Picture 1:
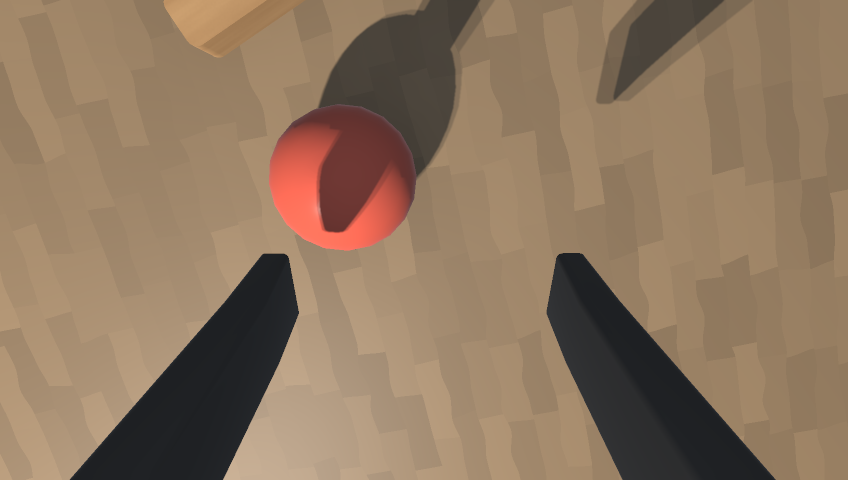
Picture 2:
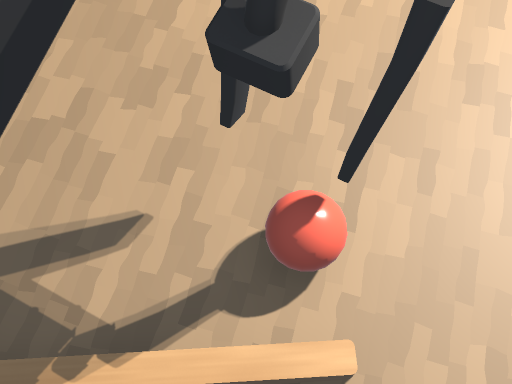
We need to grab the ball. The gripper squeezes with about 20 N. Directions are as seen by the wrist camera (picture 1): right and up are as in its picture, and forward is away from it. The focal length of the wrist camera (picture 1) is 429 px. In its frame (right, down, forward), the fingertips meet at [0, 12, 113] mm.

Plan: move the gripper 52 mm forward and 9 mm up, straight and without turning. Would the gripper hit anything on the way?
Yes

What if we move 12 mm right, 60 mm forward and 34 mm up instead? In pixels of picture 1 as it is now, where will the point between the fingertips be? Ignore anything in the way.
[453, 187]

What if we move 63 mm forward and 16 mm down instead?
[423, 307]

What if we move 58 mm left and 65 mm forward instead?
[285, 269]
